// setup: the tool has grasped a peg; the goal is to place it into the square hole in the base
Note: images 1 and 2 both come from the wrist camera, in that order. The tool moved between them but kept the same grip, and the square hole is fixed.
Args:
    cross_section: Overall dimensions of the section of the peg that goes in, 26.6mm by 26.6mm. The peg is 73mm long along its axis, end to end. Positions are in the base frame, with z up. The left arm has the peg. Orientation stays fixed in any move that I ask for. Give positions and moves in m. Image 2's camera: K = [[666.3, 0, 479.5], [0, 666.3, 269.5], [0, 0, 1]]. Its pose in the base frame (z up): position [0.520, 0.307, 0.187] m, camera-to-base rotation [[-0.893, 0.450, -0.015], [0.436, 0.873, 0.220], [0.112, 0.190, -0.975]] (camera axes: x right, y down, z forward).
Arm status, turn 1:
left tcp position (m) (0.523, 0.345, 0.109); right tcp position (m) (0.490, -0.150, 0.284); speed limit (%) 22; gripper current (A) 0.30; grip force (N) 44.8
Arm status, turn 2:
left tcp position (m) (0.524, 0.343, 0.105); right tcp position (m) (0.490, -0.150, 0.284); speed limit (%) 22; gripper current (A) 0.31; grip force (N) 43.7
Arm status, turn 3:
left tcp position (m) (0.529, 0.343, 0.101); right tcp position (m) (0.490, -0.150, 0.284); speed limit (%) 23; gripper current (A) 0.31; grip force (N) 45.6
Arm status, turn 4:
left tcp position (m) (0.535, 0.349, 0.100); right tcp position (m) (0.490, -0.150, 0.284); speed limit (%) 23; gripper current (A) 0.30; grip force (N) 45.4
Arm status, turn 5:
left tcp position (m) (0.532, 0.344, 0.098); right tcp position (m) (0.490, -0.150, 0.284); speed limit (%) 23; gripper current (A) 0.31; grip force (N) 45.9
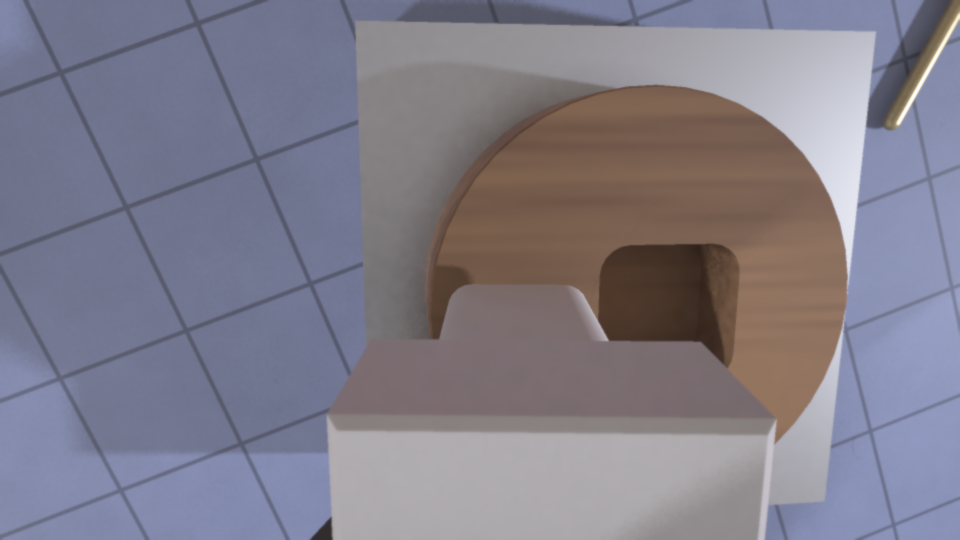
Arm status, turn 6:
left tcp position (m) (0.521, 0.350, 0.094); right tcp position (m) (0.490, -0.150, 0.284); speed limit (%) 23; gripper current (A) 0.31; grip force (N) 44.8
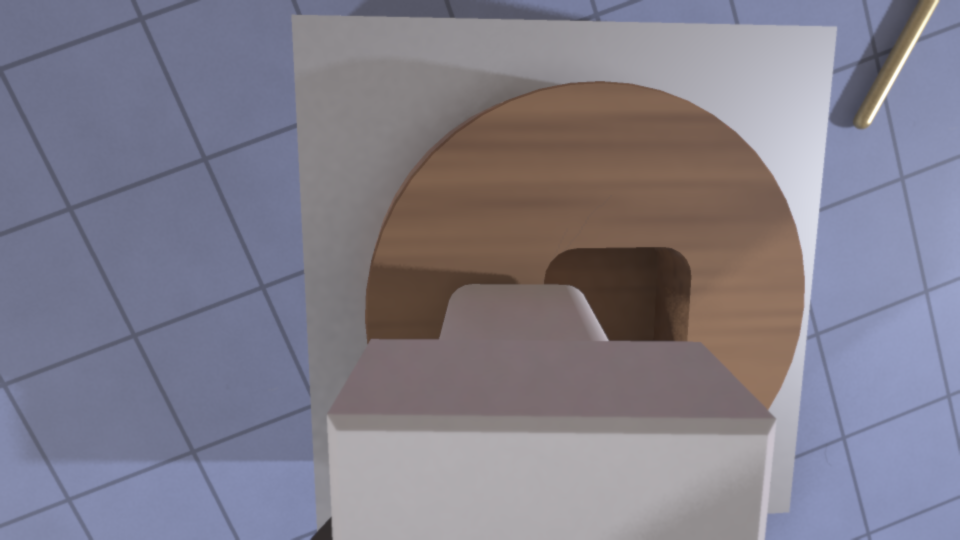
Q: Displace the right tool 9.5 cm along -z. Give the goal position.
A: (0.490, -0.150, 0.189)

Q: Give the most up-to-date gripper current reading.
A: 0.31 A
